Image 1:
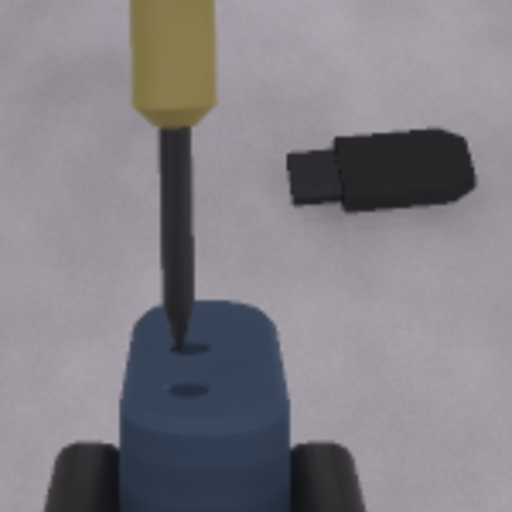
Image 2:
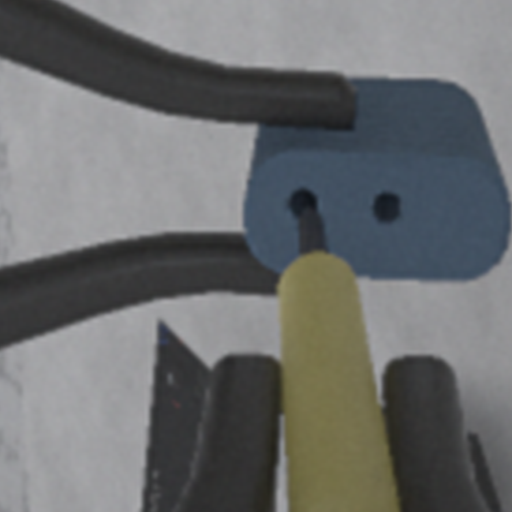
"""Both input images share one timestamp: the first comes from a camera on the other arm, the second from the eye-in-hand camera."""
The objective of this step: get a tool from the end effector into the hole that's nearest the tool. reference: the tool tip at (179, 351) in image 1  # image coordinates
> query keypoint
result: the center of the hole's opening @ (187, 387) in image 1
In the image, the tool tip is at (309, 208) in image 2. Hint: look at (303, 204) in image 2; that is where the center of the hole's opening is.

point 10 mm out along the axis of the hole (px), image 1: (187, 282)
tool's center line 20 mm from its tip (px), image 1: (175, 142)
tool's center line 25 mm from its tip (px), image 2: (319, 298)
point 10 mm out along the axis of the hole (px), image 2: (301, 237)
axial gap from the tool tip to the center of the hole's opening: 3.2 mm
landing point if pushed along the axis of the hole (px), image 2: (309, 198)
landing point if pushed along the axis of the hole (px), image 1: (179, 384)
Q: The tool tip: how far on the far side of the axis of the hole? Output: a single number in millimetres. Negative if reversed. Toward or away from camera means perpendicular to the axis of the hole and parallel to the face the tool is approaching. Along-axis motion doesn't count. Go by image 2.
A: -0.9
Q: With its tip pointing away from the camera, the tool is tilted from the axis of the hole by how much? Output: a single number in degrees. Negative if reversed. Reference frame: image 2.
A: 1
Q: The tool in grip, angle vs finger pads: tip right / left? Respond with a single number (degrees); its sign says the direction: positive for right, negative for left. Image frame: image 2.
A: -4
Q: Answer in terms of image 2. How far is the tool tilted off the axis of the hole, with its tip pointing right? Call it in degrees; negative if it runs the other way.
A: -4
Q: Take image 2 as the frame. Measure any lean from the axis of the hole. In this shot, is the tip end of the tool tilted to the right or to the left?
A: It's tilted to the left.
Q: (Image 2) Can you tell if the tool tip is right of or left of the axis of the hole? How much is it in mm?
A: 0.8 mm right
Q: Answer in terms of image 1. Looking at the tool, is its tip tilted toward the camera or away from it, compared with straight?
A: toward
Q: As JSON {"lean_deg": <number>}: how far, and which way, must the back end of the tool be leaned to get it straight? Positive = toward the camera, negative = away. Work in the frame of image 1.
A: {"lean_deg": 4}
